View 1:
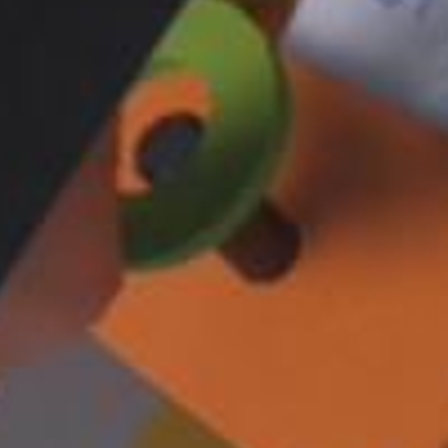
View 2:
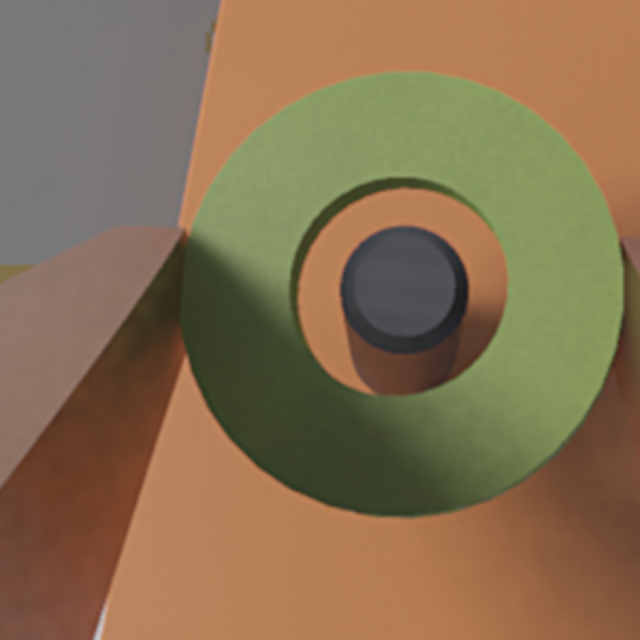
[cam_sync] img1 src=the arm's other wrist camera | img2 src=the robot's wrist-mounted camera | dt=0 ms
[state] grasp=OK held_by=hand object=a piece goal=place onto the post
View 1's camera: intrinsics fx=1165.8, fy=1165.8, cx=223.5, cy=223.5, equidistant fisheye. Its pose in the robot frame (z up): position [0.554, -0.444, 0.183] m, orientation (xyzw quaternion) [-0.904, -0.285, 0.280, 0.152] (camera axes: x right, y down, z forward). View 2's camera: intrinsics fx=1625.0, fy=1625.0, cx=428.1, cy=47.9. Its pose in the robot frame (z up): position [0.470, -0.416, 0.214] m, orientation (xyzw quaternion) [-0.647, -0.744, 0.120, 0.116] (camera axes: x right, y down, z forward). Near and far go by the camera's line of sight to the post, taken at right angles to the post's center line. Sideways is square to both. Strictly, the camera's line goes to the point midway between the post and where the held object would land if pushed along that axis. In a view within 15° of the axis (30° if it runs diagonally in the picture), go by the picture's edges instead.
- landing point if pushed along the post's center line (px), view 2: (404,299)
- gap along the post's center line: 3 mm
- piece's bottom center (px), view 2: (404,293)

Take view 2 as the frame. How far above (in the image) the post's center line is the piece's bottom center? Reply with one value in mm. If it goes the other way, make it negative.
-1
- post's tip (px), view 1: (165,142)
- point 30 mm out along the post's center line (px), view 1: (60,31)
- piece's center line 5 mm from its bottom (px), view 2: (397,284)
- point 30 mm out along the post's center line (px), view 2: (405,216)
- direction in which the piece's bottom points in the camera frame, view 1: [0.48, 0.32, 0.82]
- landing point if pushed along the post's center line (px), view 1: (171,145)
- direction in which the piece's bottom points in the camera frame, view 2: [0.11, 0.32, 0.94]
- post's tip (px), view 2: (404,286)

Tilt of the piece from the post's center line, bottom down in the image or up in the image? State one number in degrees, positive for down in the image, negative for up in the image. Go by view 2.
-0.2
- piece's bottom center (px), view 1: (162,135)

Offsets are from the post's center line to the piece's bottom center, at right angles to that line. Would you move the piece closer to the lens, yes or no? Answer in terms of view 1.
No

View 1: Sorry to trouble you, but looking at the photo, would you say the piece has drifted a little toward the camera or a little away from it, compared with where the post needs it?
toward

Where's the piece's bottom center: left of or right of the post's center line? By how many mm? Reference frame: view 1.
0 mm
